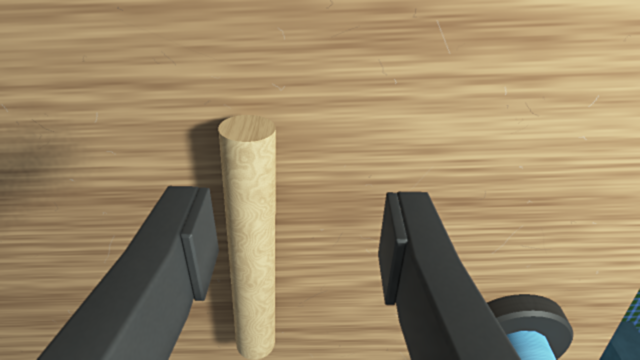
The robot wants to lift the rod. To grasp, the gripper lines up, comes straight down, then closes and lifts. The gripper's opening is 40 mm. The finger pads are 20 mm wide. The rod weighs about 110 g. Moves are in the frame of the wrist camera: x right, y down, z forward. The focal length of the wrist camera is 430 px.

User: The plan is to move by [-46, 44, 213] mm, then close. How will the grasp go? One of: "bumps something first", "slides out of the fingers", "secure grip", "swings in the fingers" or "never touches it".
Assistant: secure grip
